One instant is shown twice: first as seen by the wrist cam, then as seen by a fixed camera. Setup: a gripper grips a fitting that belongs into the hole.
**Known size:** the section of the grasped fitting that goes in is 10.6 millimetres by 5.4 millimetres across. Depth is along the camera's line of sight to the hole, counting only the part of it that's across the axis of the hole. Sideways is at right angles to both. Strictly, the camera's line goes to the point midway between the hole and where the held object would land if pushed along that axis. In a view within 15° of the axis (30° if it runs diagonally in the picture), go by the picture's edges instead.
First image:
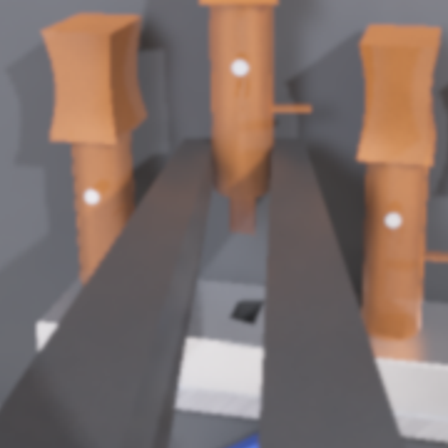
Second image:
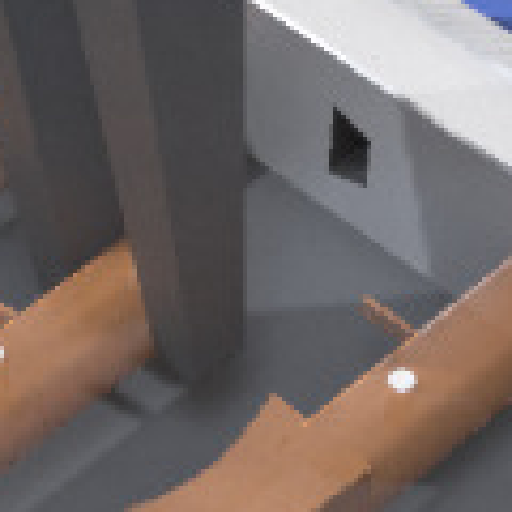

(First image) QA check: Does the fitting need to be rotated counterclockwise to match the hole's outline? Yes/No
No

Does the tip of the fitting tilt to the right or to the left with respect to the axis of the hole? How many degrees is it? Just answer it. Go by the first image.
0°
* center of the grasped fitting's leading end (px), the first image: [243, 225]
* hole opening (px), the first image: [246, 310]
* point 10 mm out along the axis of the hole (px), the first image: [246, 270]
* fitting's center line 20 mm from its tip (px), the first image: [242, 138]
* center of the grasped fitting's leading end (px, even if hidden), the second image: [226, 232]
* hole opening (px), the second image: [349, 151]
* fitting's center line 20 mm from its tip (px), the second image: [106, 321]
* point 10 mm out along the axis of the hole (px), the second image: [293, 192]
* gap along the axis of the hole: 21.9 mm
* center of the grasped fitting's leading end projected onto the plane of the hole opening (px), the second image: [350, 140]
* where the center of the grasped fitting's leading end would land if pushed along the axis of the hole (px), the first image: [245, 314]
